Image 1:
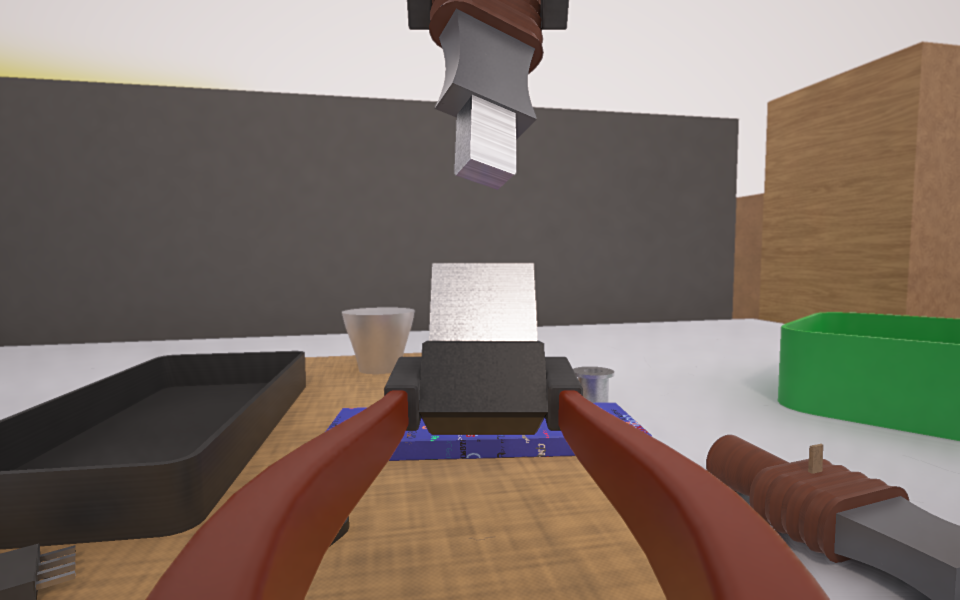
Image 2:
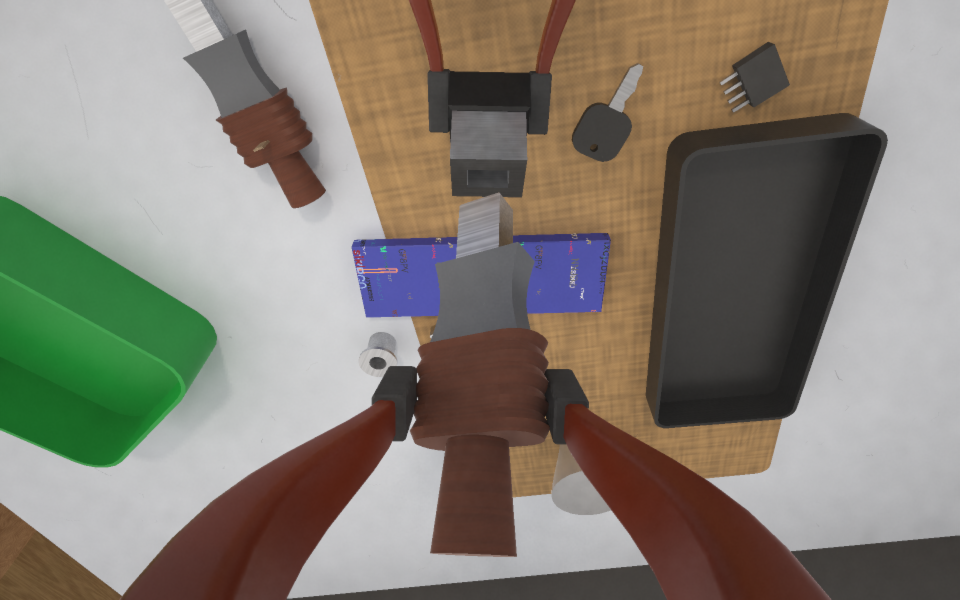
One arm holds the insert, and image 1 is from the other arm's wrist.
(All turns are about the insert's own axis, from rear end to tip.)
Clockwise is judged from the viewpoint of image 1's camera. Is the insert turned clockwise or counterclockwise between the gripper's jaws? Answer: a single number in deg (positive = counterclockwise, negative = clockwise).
-29
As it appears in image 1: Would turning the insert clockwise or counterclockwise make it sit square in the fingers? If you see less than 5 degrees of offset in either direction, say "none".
Counterclockwise
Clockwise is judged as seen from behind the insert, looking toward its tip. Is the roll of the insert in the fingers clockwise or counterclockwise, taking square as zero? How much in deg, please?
Counterclockwise, 29 degrees
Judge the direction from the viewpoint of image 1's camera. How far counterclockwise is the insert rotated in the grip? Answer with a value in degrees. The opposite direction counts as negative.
-29
